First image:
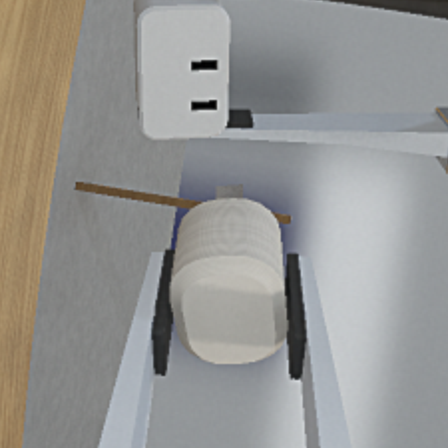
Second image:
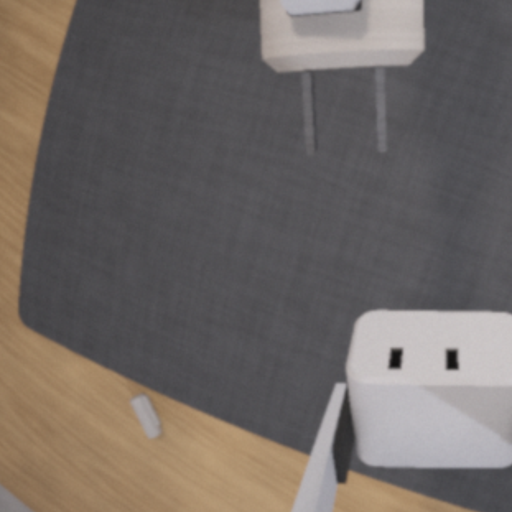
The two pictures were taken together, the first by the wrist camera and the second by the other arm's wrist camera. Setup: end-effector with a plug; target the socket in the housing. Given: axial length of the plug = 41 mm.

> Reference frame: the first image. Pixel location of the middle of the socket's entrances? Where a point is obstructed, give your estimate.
x=204, y=85
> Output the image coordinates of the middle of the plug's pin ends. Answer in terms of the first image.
x=232, y=209
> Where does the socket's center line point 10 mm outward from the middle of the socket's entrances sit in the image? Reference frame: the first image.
x=208, y=97
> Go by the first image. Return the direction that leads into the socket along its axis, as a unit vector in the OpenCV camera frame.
[-0.18, -0.42, 0.89]
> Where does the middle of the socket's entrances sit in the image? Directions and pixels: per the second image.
x=423, y=358
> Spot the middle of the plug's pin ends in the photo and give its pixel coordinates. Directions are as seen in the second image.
x=347, y=151
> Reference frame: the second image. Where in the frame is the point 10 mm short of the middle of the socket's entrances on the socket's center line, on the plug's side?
x=423, y=323
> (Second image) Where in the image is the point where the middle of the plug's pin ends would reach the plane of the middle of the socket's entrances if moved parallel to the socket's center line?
x=362, y=359
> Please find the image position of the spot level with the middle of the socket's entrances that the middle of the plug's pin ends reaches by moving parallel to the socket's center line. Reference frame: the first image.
x=205, y=128
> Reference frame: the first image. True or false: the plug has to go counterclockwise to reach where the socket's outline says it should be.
False.
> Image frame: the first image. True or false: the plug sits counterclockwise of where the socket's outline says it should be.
True.
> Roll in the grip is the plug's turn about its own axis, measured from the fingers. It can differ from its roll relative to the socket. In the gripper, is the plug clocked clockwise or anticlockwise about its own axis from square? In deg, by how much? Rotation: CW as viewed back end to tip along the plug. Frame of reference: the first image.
8 degrees anticlockwise
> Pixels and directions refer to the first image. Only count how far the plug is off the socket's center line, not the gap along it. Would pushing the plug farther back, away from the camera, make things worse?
Yes
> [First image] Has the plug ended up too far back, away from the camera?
Yes
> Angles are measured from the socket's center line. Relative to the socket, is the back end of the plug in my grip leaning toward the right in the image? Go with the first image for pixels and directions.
No
